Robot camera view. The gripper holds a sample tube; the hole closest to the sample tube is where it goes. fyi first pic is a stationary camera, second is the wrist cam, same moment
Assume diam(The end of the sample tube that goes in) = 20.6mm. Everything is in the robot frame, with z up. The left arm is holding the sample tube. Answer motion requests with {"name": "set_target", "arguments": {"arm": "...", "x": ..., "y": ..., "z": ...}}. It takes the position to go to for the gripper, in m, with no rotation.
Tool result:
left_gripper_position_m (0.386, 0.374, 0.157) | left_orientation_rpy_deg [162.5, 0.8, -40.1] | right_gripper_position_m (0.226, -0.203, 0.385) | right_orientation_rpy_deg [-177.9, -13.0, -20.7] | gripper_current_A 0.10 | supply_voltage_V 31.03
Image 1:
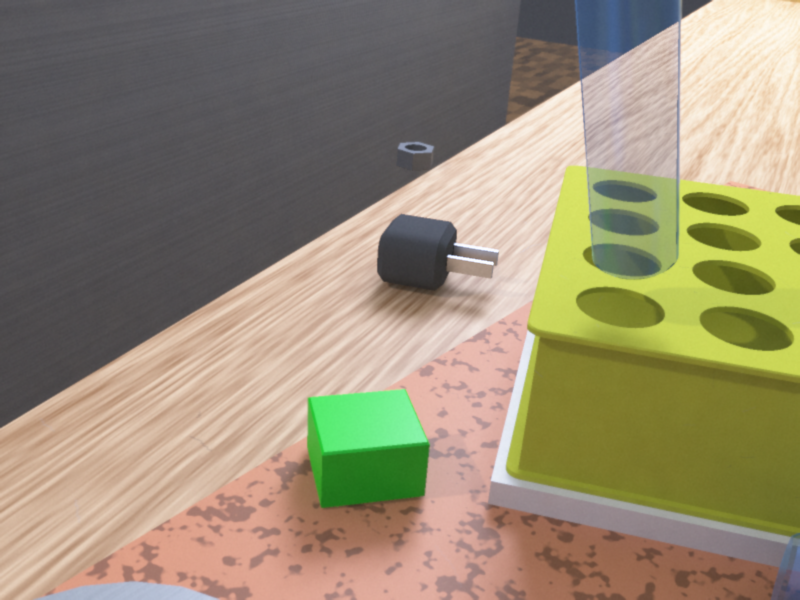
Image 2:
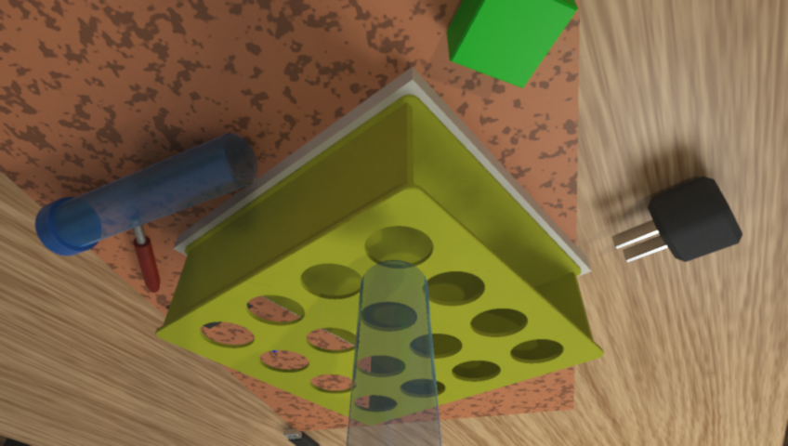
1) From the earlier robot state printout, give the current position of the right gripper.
(0.226, -0.203, 0.385)
